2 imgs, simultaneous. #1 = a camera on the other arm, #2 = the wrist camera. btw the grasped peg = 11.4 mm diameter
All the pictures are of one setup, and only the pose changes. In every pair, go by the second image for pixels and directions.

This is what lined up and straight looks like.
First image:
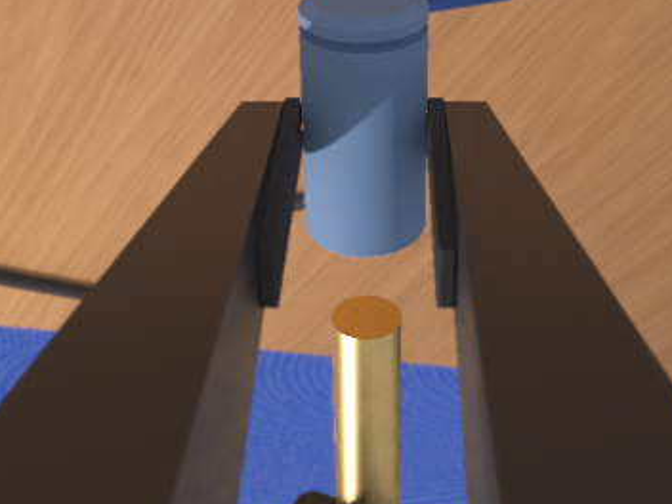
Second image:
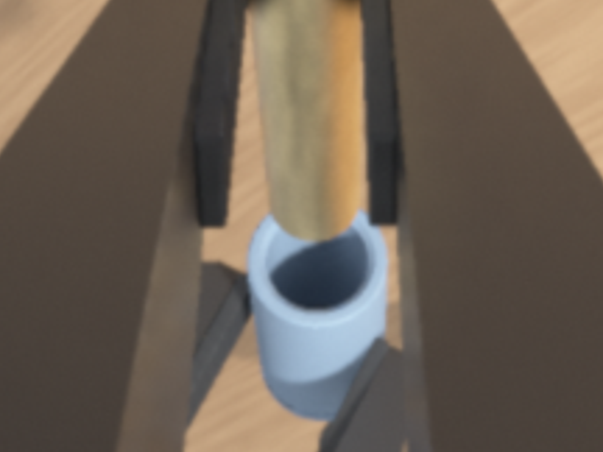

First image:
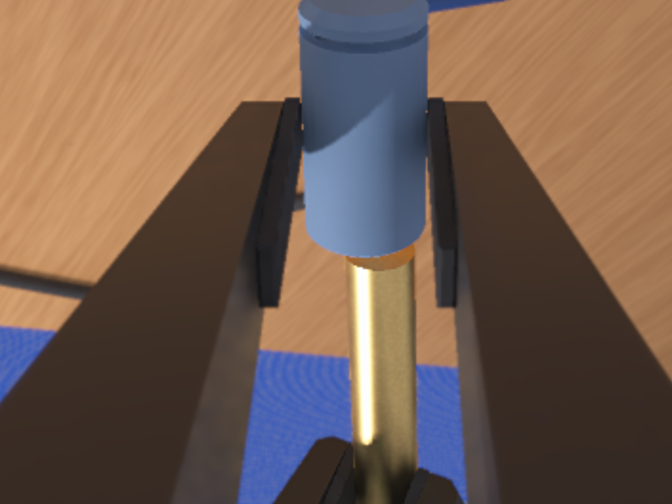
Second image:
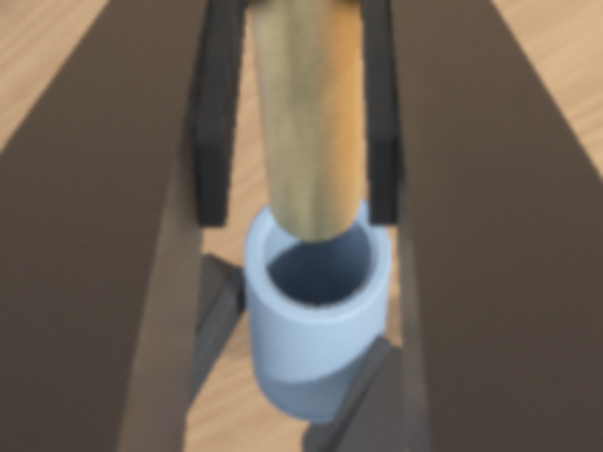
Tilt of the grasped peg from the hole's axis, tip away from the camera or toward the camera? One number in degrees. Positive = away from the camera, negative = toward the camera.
0
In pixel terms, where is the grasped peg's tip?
(314, 198)

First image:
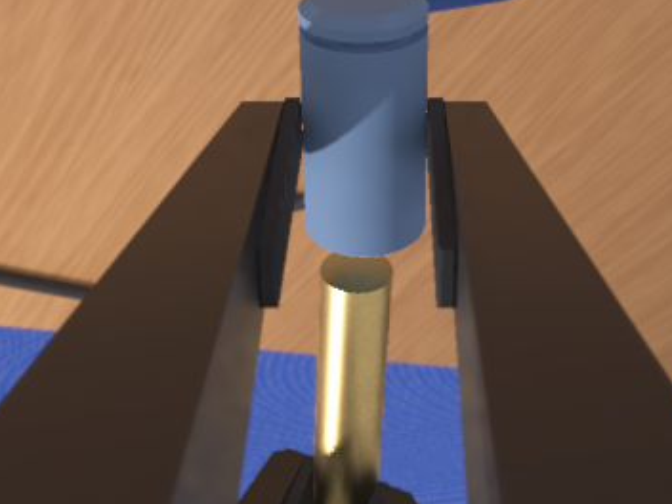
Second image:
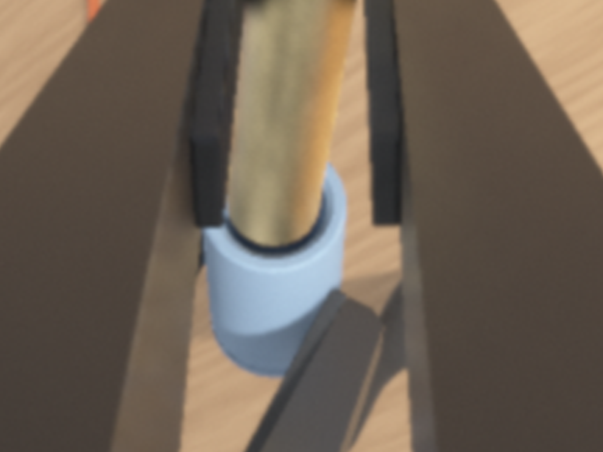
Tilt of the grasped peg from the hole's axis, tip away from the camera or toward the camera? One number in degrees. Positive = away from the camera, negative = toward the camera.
0
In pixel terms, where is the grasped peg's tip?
(272, 201)
